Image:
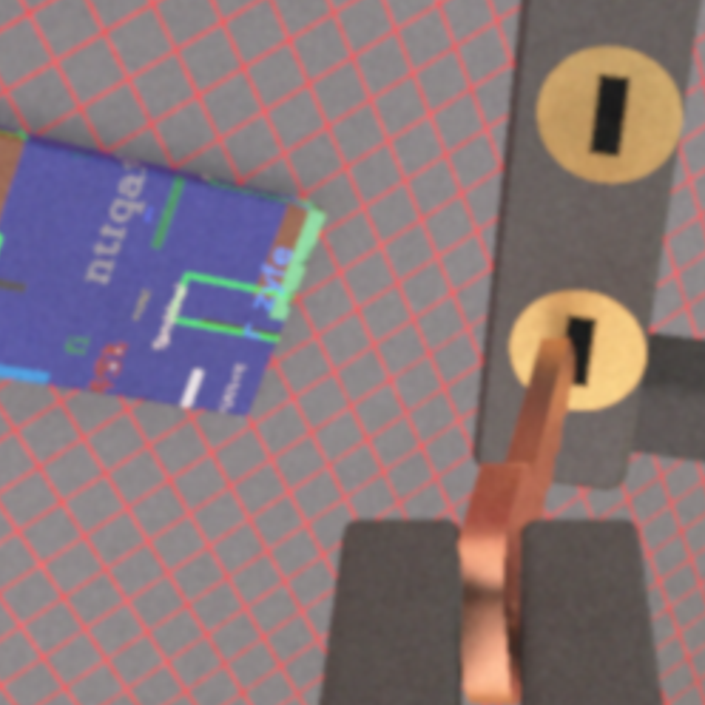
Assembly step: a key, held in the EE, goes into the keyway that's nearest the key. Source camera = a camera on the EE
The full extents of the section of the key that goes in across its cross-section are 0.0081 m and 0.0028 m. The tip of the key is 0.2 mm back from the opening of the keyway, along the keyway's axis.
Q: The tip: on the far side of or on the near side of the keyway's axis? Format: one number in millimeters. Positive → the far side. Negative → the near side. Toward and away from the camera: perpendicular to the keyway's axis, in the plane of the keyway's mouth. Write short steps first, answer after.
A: Tip at [560, 358], keyway at [577, 351]
Gap along the axis ≈ 0.2 mm
Pushed straight in, it lands at [560, 357]
Its miss has a component of 9.7 px to the far side
Scale that way ≈ 8.41 px/mm
Offset = 9.7 / 8.41 = 1.2 mm
=> 1.2
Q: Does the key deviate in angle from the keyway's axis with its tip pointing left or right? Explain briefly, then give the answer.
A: Tip at [560, 358]
30 mm back along its center line: [517, 517]
If it were straight, that would be at [528, 518]
The difference has a component of 10.4 px left
At about 11.0 px/mm, that's 10.4 / 11.0 = 0.9 mm
Its rear end leans asin(0.9 / 30) = 2° that way, so its tip points right
=> right
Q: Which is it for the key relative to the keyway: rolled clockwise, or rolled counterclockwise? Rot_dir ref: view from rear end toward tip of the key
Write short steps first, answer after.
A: Across its tip, its midline runs from [547, 358] to [573, 358]
Matched to the keyway, that would run from [547, 356] to [573, 360]
So it's rolled about 9° counterclockwise
=> counterclockwise
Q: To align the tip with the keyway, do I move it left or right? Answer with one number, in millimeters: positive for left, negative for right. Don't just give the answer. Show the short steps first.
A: Tip at [560, 358], keyway at [577, 351]
Gap along the axis ≈ 0.2 mm
Pushed straight in, it lands at [560, 357]
Its miss has a component of 15.7 px left
Scale that way ≈ 9.65 px/mm
Offset = 15.7 / 9.65 = 1.6 mm
=> -1.6
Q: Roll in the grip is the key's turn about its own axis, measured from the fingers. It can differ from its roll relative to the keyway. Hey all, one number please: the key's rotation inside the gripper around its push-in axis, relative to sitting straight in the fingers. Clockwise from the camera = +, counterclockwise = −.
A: -4°
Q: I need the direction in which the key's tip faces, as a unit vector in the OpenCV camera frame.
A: [0.15, -0.51, 0.85]
